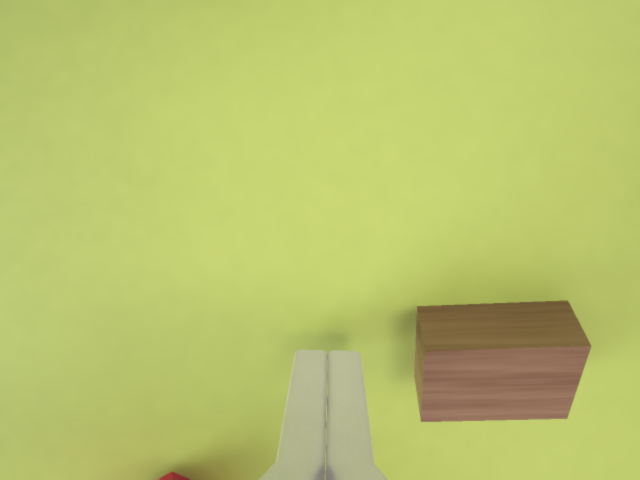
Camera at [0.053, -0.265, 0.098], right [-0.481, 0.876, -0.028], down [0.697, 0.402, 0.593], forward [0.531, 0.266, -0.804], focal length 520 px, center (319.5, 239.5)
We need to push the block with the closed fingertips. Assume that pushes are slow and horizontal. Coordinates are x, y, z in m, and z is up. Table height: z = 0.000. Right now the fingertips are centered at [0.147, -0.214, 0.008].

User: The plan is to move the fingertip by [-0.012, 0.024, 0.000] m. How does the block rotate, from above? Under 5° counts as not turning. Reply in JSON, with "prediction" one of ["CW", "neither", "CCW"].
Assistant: {"prediction": "neither"}

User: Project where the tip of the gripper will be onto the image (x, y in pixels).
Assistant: [430, 366]
